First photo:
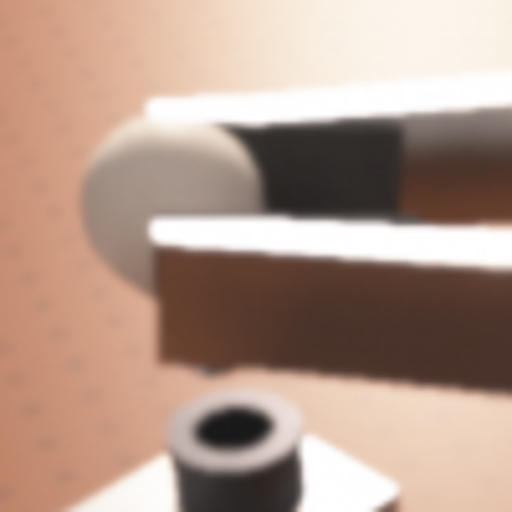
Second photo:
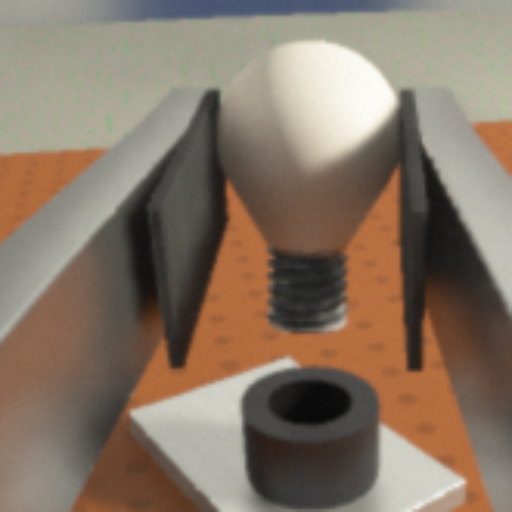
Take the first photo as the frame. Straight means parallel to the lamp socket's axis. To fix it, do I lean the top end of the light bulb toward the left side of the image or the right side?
Right side
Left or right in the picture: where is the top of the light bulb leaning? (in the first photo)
Left
